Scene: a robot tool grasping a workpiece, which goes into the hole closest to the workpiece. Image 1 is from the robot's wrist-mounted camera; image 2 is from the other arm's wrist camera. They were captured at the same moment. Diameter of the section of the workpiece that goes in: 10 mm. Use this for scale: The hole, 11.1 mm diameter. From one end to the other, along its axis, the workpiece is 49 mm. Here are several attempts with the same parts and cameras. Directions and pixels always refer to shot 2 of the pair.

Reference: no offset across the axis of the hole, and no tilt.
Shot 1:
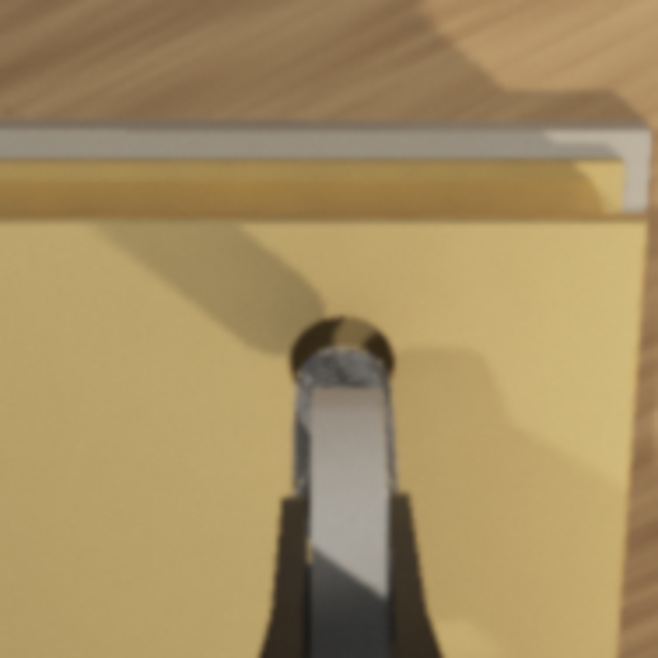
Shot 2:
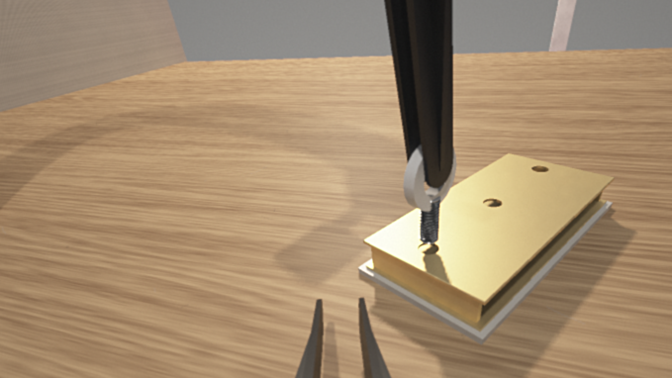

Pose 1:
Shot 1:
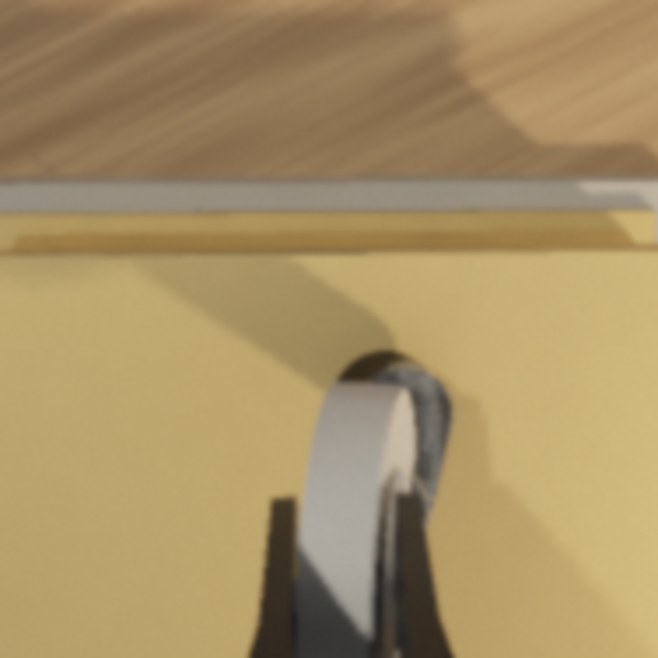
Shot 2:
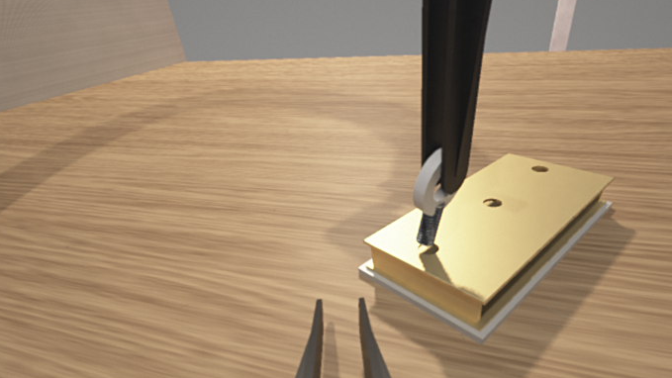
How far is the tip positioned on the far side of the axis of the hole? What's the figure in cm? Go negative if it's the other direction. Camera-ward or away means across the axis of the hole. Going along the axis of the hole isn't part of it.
0.09
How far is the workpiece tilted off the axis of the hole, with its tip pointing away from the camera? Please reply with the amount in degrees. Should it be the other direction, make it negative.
2.9
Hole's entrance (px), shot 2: x=428, y=248
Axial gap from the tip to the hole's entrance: 0.38 cm

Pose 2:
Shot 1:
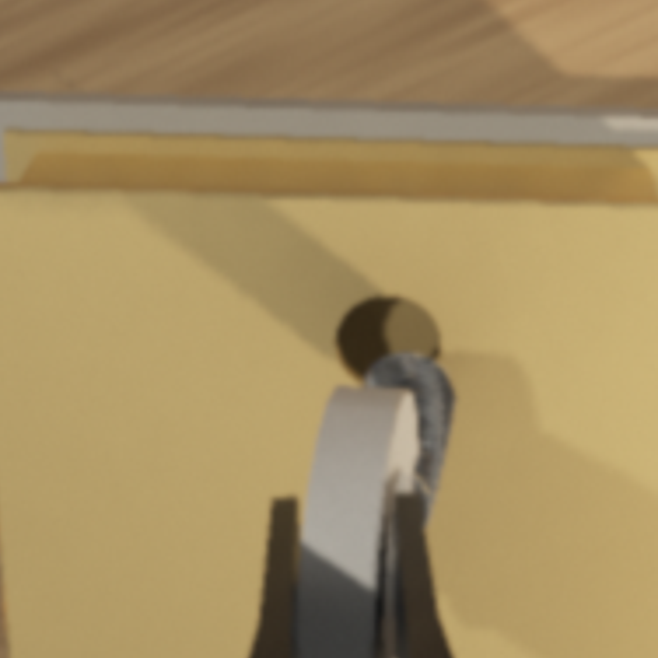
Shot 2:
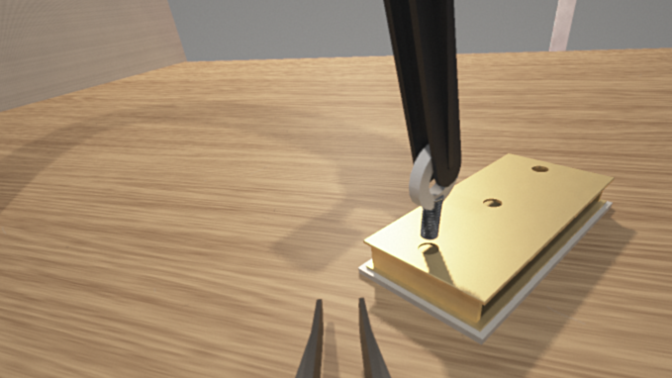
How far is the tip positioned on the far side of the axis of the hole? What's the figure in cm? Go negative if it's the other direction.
0.39
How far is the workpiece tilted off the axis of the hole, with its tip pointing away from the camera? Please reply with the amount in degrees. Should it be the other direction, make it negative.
3.7
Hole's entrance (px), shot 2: x=428, y=248
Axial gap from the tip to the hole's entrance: 0.53 cm

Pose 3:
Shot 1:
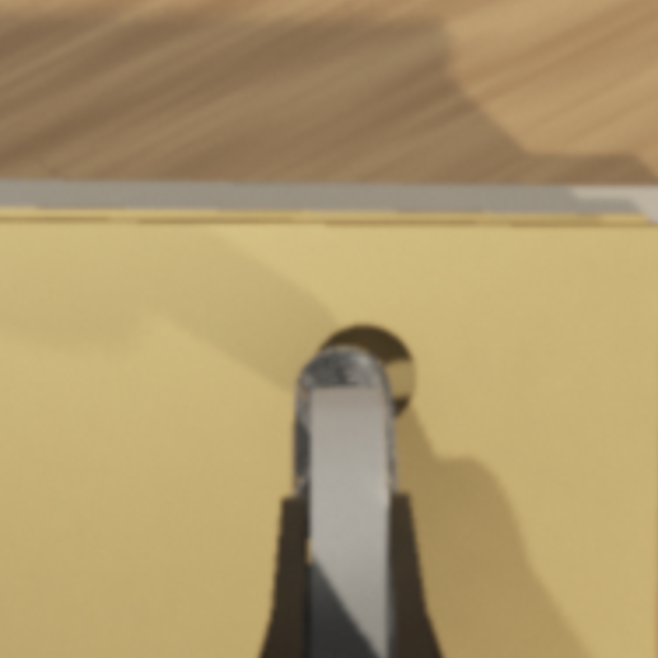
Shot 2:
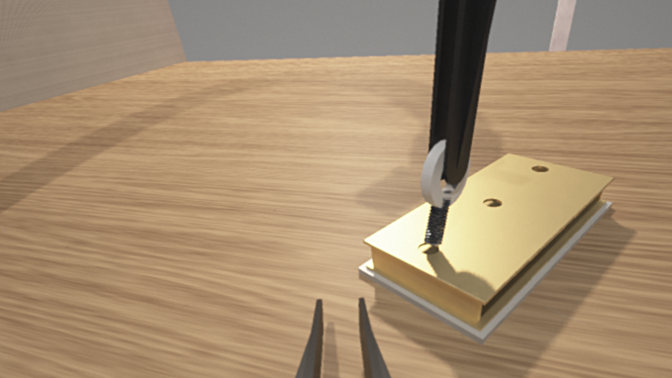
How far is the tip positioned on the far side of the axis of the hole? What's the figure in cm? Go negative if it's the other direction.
-0.07
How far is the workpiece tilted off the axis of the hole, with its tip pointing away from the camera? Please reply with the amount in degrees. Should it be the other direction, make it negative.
-16.8
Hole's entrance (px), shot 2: x=428, y=248
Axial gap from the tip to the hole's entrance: 0.40 cm

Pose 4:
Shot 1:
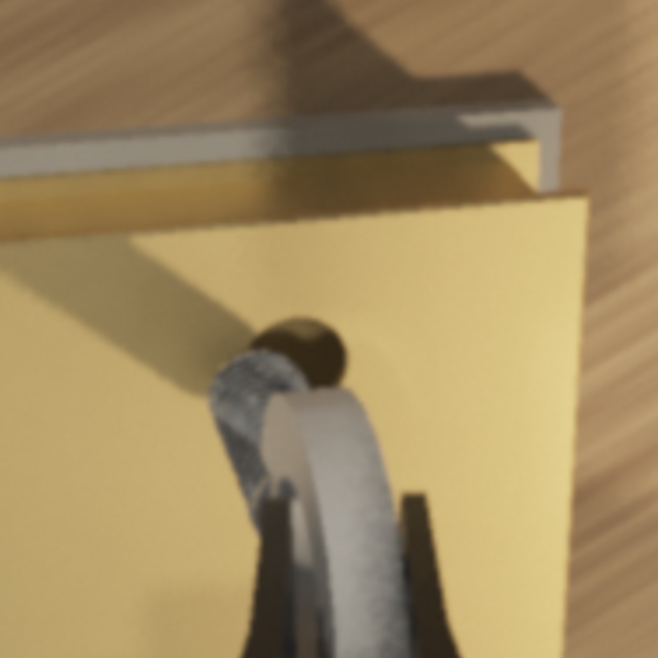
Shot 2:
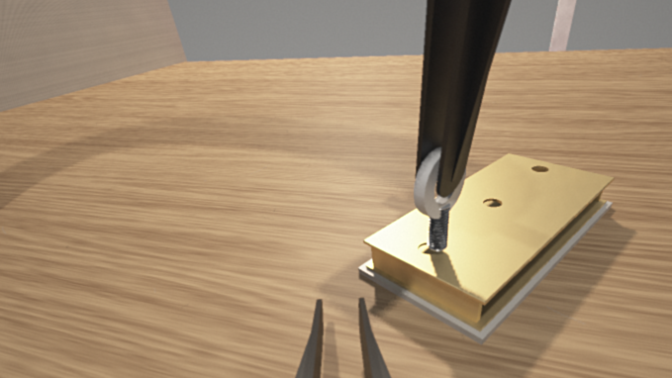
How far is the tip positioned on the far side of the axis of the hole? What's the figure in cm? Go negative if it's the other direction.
-0.19
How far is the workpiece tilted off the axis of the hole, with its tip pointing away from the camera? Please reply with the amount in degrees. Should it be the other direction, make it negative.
0.0
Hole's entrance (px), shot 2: x=428, y=248
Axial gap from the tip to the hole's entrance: 0.29 cm

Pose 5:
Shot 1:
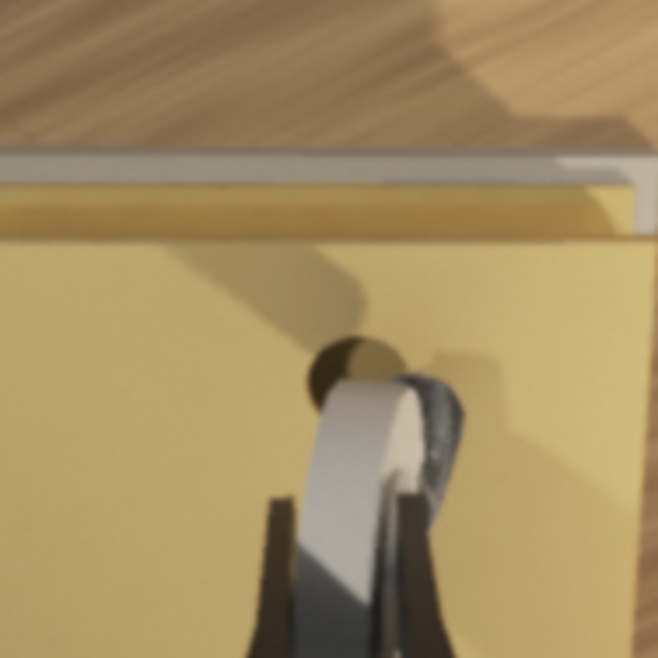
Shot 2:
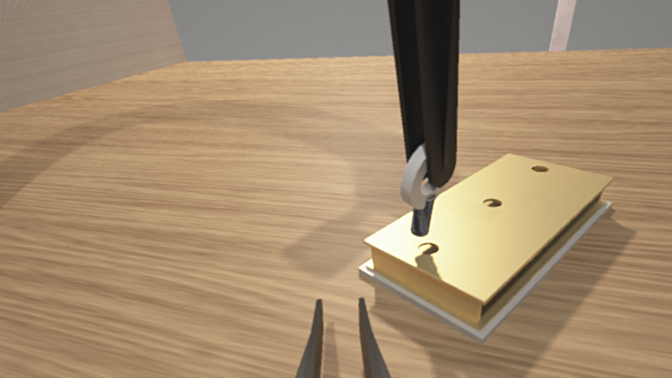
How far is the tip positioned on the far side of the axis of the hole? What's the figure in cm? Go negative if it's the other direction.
0.37
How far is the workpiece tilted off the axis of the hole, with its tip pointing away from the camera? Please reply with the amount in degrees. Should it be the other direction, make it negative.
9.7
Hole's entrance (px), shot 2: x=428, y=248
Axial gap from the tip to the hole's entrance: 0.77 cm
